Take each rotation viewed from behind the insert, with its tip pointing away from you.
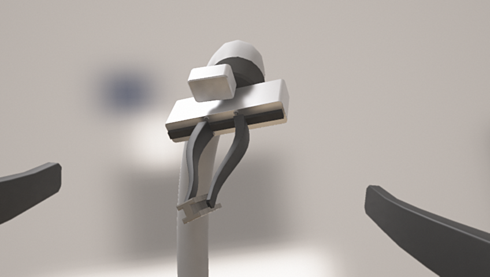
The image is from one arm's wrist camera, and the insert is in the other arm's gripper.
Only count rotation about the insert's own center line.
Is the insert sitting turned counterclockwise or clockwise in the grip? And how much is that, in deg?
Clockwise, 17°
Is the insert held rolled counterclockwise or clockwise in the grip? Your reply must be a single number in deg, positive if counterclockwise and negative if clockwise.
-17
